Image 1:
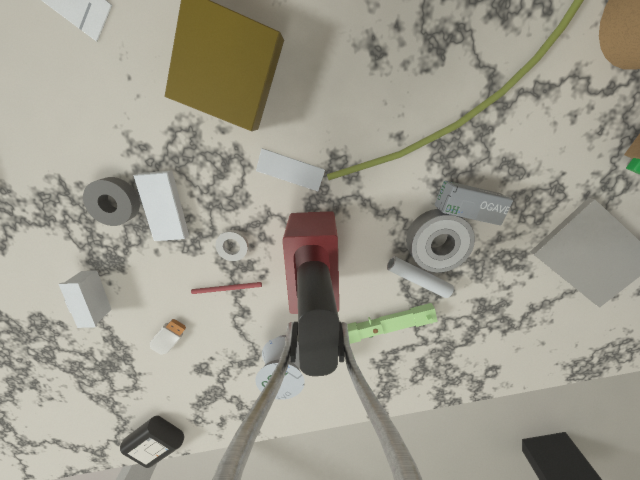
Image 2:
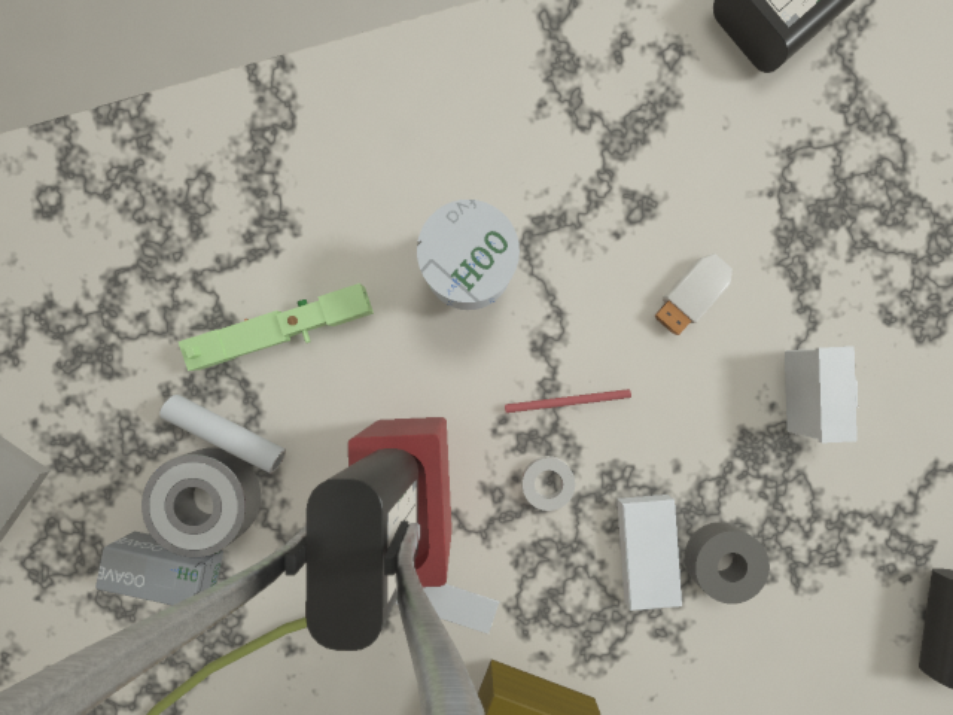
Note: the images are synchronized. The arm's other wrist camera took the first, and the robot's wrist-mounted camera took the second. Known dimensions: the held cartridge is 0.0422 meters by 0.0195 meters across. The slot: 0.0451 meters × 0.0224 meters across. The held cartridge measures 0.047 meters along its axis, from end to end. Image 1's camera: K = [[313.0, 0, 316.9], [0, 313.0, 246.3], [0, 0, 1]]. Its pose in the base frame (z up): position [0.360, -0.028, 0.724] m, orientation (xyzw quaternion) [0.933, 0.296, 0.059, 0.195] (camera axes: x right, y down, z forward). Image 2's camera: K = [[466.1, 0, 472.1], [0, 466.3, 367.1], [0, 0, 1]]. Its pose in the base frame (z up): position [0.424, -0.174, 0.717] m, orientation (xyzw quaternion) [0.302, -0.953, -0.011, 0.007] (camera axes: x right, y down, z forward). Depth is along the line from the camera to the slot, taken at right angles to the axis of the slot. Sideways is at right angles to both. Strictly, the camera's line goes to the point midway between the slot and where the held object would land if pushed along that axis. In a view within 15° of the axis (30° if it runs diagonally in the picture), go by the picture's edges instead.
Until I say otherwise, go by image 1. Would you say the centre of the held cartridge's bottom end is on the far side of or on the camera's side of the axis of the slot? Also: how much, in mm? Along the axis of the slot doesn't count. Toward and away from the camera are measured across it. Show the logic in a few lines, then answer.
Image 1: leading end at (313, 290), slot at (312, 277)
Image 2: leading end at (390, 509), slot at (397, 512)
Let g be the gap along the axis, d the offset away from image 1's camera, and s the offset to the right in image 1
s ≈ 0.9 mm
In image 1 it looks 8.5 mm out along the axis: 0.49 g + 0.87 d = 8.5
In image 2 it looks -0.2 mm out along the axis: 0.35 g - 0.86 d + 0.36 s = -0.2
Solving: g = 9.4 mm, d = 4.5 mm
Answer: 4.5 mm to the far side
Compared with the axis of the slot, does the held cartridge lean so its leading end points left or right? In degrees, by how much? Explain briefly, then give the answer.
Leading end at (313, 290)
30 mm back along its center line: (316, 322)
If it were straight, that would be at (312, 320)
The difference has a component of 4.3 px right
At about 1.87 px/mm, that's 4.3 / 1.87 = 2.3 mm
Its tail end leans asin(2.3 / 30) = 4° that way, so its leading end points left
Answer: 4° left
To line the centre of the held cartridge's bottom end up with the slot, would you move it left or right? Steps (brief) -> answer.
Leading end at (313, 290), slot at (312, 277)
Gap along the axis ≈ 9.5 mm
Pushed straight in, it lands at (313, 283)
Its miss has a component of 1.4 px right
Scale that way ≈ 1.55 px/mm
Offset = 1.4 / 1.55 = 0.9 mm
Answer: left
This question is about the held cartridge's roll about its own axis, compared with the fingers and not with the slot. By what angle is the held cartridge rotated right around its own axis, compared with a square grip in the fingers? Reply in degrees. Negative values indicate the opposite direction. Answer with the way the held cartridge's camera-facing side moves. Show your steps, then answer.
Across its leading end, its midline runs from (297, 291) to (328, 290)
Square in the fingers, that would run from (297, 291) to (328, 290)
So it's rolled about 0°
Answer: 0
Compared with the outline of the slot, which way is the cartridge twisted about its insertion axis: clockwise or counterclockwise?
It's twisted clockwise.
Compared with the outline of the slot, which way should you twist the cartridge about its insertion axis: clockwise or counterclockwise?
Twist it counterclockwise.
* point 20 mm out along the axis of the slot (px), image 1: (311, 293)
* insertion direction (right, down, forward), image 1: [0.01, -0.40, 0.92]
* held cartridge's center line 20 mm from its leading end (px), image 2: (374, 528)
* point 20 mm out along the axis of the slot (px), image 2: (387, 533)
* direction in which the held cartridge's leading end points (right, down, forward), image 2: [0.07, 0.01, 1.00]
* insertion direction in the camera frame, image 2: [-0.01, -0.02, 1.00]
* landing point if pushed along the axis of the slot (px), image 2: (395, 500)
